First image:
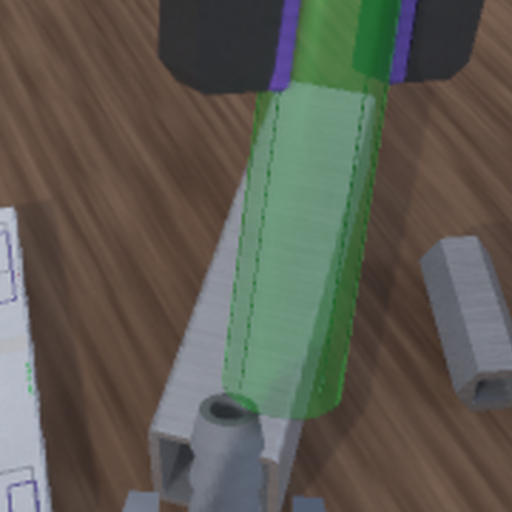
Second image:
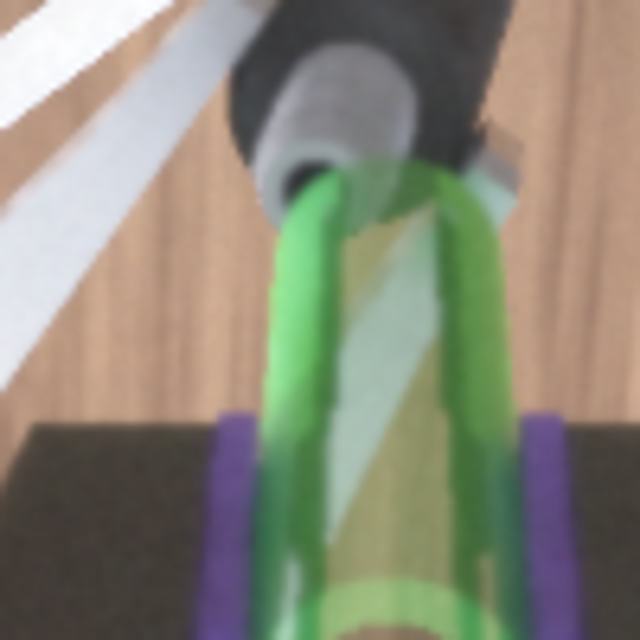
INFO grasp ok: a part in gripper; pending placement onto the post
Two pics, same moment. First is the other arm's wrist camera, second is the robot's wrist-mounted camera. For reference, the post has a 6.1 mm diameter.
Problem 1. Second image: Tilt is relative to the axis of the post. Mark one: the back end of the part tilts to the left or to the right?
right
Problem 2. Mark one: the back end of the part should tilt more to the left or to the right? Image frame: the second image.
left
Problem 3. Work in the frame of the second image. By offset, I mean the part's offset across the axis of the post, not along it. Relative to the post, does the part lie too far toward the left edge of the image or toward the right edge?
It lies too far toward the right edge.
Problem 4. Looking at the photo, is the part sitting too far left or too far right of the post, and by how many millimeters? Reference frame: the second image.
Too far right, 4 mm
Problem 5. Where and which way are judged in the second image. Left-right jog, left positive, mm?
4 mm
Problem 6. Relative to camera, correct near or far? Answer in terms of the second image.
Near
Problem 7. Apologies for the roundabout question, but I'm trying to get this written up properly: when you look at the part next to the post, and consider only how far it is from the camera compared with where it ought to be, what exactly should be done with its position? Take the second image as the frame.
Move it closer to the camera
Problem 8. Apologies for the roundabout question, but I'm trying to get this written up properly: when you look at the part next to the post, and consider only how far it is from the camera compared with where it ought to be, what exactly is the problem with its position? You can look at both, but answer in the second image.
It's too far from the camera
